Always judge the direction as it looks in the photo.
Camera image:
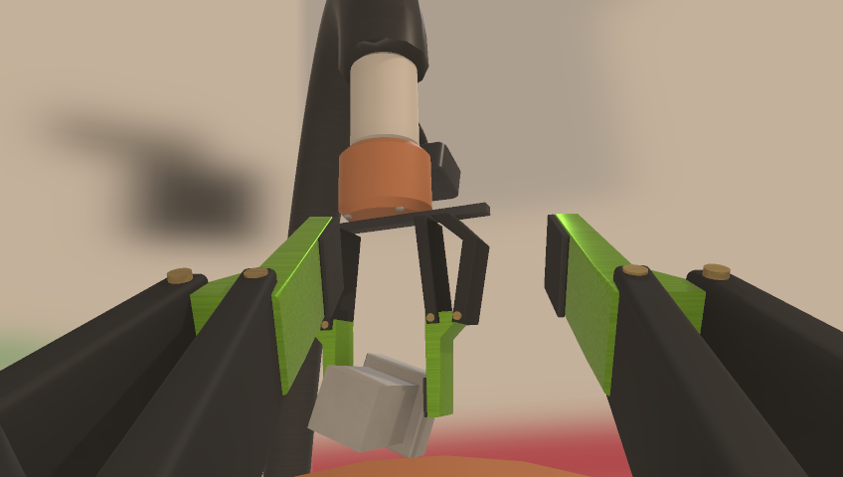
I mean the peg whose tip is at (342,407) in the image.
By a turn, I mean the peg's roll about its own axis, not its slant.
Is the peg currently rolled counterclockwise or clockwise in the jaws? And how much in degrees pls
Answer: clockwise, 20°

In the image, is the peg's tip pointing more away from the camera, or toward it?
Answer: toward

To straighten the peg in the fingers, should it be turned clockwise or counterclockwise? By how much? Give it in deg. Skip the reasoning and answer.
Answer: counterclockwise, 20°
